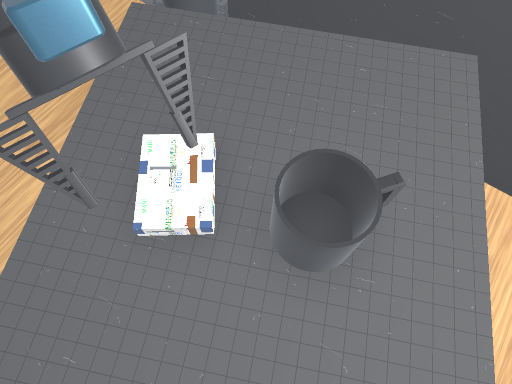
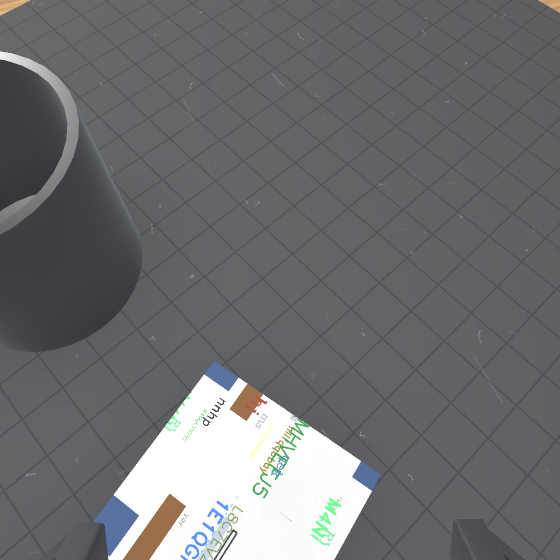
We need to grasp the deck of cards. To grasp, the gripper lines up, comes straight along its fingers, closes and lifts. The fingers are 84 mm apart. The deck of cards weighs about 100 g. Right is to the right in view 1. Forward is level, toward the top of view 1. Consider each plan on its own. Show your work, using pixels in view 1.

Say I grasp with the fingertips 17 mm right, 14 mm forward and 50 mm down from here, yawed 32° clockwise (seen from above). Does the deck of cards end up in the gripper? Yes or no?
Open fingertips: [133, 187] and [222, 181]
Their height above the table: 10 mm
Way in: clear.
The fingers overlap it by 17 mm from their tips.
Width at the pads: 69 mm
Once gripped, the pads press on it head-on.
Weight: about 100 g
Center of mass: [177, 182]
The pads can hold that.
Answer: Yes

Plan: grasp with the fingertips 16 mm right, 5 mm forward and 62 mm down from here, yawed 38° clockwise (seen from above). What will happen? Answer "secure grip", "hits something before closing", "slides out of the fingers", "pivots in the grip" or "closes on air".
Open fingertips: [135, 196] and [221, 198]
Their height above the table: -2 mm
Way in: a finger hits the table at [223, 189].
Answer: hits something before closing
